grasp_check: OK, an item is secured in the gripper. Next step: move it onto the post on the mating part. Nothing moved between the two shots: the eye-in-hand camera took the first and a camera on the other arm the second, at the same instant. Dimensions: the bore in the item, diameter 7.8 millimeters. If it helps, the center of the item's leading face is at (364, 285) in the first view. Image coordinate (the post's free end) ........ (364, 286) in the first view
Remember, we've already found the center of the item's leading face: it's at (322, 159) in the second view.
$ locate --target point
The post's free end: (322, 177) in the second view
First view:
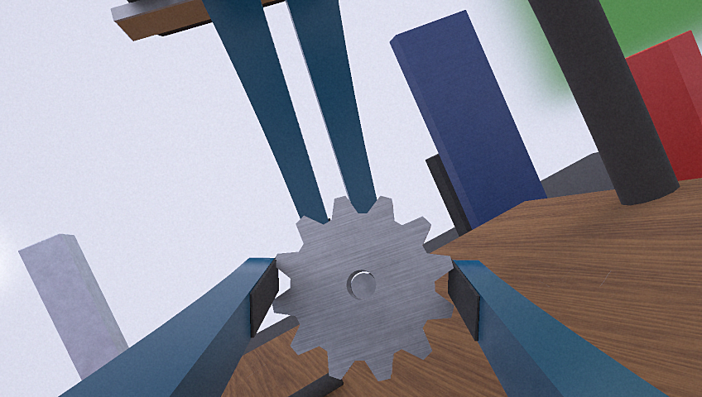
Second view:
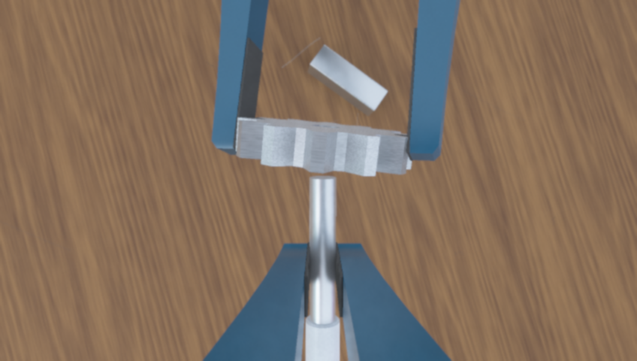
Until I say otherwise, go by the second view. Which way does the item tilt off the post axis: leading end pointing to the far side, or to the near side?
Far side
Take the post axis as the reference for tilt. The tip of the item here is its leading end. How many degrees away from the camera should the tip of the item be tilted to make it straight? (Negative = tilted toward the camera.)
-2°
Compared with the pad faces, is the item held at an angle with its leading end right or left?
Left
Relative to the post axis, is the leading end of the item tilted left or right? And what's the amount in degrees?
Left, 6°
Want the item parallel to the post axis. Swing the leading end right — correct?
Yes
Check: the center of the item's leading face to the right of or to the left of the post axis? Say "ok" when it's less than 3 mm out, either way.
ok
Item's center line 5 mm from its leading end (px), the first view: (362, 285)
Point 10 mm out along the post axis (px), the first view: (364, 285)
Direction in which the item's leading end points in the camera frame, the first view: [0.12, 0.20, 0.97]
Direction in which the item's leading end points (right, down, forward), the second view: [-0.10, 0.98, 0.18]
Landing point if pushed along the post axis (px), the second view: (322, 177)
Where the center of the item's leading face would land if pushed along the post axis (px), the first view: (364, 286)
